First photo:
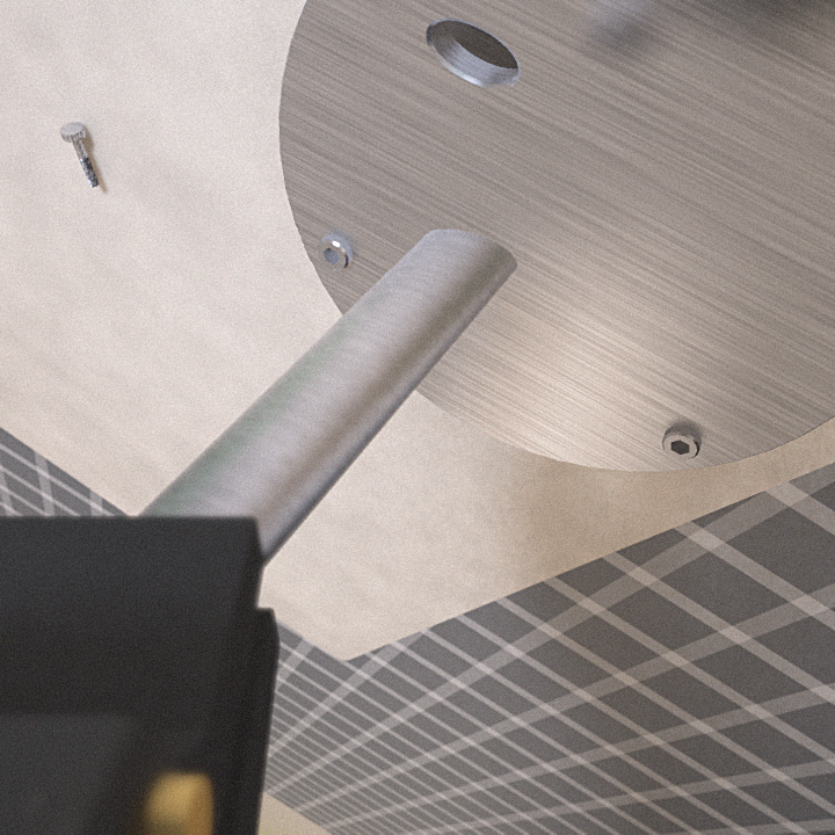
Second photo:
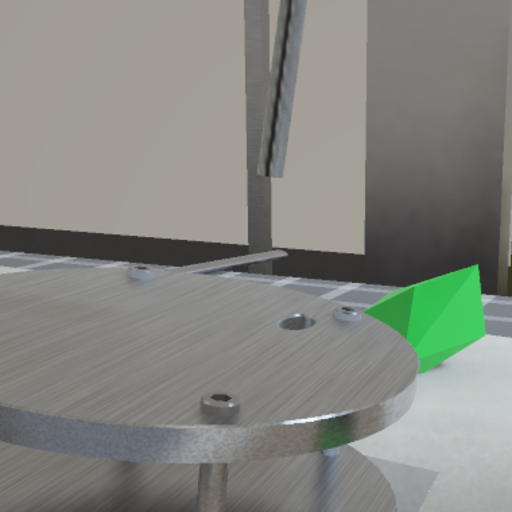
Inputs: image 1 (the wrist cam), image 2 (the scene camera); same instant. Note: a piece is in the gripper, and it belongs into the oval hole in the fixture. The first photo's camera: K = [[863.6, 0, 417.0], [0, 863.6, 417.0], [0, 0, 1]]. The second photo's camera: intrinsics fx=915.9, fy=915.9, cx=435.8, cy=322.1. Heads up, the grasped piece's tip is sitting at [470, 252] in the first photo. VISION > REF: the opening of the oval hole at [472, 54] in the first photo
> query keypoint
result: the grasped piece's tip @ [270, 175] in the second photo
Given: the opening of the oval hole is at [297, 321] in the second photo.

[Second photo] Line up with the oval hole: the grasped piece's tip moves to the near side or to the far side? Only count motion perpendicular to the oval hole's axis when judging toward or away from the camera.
far side
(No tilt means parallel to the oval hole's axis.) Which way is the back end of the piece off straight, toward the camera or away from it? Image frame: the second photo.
Away from the camera, by 4°.
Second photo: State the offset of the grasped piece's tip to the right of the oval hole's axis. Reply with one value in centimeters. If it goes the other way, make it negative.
-0.95
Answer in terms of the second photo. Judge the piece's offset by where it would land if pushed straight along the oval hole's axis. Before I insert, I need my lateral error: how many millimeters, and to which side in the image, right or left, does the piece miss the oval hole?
9.5 mm, left
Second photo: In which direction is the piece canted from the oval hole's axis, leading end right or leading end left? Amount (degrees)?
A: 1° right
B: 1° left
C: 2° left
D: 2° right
C
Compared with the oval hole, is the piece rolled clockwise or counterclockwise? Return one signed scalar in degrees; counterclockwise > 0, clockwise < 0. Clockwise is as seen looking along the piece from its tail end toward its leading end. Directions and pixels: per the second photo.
18
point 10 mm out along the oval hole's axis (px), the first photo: [446, 80]
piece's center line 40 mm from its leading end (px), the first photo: [281, 454]
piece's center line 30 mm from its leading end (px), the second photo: [289, 31]
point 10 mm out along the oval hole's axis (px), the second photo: [301, 281]
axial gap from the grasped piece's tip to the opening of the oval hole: 3.54 cm
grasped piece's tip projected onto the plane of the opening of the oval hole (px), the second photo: [253, 334]
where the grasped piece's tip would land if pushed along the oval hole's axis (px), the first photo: [558, 128]
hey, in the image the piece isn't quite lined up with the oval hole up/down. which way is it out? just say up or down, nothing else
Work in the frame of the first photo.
down
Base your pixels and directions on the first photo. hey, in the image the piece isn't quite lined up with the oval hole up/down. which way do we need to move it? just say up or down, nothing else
up
